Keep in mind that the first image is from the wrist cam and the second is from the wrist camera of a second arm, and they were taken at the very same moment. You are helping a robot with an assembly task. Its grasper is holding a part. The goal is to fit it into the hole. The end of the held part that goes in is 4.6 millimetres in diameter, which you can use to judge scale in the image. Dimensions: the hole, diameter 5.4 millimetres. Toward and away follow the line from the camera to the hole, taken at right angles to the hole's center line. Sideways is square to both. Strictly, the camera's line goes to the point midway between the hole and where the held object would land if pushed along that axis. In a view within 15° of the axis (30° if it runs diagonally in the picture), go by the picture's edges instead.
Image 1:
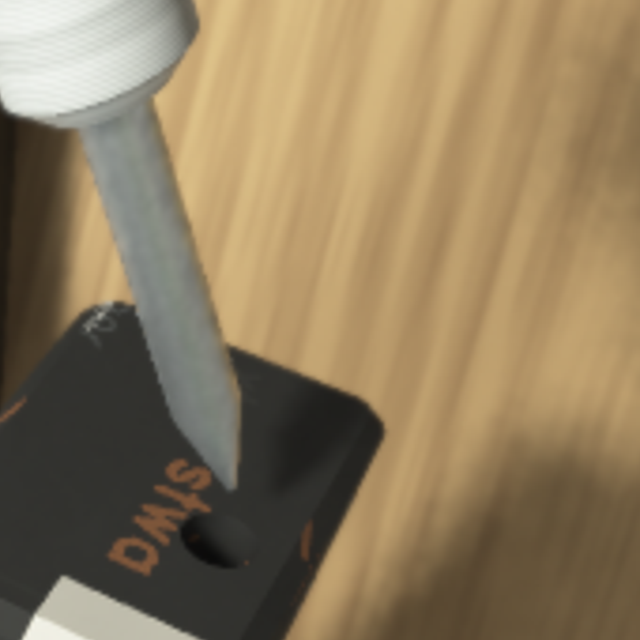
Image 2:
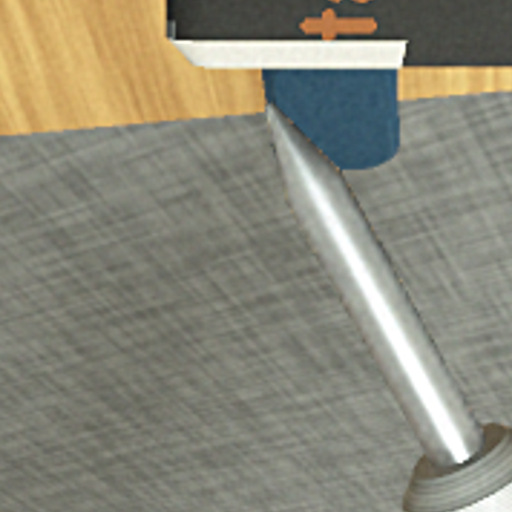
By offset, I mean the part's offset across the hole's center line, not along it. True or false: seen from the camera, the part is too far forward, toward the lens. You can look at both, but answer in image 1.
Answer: False

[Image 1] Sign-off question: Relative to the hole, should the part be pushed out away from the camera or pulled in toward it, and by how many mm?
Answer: In toward the camera, 1.0 mm

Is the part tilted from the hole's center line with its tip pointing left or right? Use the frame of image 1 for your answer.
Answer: Right

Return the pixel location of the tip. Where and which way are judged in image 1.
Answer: [231, 487]

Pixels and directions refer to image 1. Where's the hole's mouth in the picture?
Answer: [219, 540]

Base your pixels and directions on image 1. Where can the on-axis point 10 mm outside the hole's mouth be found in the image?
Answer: [263, 432]

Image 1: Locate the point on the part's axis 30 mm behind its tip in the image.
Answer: [106, 85]

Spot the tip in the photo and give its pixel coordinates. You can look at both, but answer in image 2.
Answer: [268, 104]

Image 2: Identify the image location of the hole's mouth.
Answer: [260, 48]

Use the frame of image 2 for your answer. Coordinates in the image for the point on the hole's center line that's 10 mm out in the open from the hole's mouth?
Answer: [257, 190]

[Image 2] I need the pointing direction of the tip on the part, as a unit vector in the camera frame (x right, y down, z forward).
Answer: [-0.50, -0.85, -0.17]

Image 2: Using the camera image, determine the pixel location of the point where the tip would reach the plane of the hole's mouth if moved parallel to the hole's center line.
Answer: [269, 47]

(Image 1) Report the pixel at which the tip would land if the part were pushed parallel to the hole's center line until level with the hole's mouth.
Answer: [215, 528]

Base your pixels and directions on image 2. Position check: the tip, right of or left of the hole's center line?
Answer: Right

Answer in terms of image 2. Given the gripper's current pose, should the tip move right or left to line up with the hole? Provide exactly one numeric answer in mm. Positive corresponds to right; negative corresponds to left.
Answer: -0.6
